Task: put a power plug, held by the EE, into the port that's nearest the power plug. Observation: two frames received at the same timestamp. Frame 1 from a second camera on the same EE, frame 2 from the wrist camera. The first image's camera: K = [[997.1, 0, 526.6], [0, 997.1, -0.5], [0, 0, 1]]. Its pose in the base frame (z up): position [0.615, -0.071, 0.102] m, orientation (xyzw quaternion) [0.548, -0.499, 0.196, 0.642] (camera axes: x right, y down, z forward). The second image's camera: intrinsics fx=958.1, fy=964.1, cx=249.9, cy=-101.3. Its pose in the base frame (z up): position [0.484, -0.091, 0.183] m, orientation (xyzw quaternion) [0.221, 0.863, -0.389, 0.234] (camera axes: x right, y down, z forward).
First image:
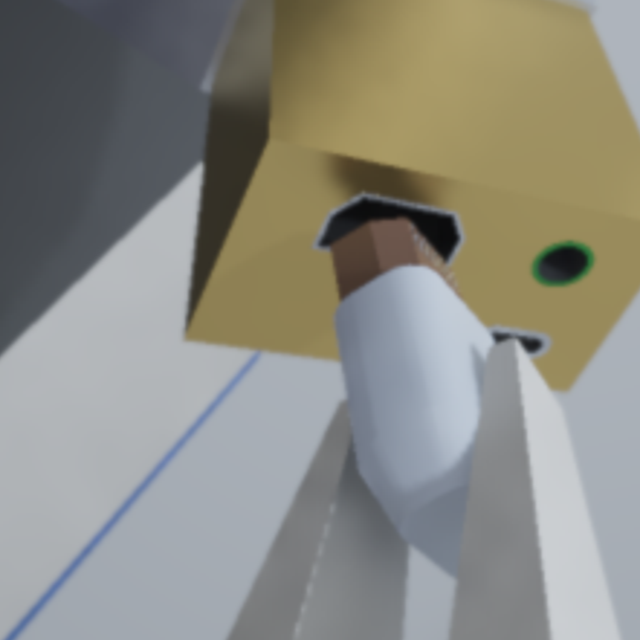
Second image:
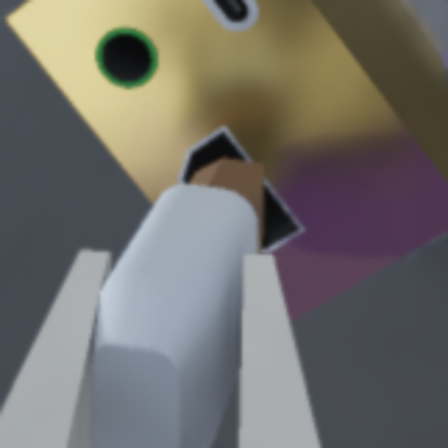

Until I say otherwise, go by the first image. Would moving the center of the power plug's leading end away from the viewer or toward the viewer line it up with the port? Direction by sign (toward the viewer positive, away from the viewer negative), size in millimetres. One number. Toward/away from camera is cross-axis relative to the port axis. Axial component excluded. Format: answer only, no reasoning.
0.1

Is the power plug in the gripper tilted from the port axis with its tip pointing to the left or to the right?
left

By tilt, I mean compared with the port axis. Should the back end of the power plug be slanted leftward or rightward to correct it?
It should be slanted leftward.

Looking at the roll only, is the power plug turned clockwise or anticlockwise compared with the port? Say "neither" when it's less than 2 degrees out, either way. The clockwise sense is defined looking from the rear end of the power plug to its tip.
clockwise

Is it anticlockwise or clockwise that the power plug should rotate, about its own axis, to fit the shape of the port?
anticlockwise

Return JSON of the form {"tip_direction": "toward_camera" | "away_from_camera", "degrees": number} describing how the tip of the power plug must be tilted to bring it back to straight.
{"tip_direction": "toward_camera", "degrees": 3}

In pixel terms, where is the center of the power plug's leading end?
(399, 264)

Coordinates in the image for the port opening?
(395, 232)

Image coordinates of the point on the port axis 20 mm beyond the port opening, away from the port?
(411, 375)

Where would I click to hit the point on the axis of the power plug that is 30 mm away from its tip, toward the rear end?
(459, 500)

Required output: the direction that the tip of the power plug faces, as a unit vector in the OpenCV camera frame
[-0.29, -0.49, 0.83]

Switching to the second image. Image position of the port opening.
(234, 197)

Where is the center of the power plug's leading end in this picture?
(229, 217)

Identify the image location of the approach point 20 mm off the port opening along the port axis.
(208, 293)

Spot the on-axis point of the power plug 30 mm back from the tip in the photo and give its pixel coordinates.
(147, 386)

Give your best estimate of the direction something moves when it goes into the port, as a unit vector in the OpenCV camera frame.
[0.13, -0.22, 0.97]

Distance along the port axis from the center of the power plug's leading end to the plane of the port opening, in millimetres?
5.0 mm

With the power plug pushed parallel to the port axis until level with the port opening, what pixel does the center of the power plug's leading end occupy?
(235, 196)

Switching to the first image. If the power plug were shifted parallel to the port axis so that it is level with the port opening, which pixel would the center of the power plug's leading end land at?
(395, 232)
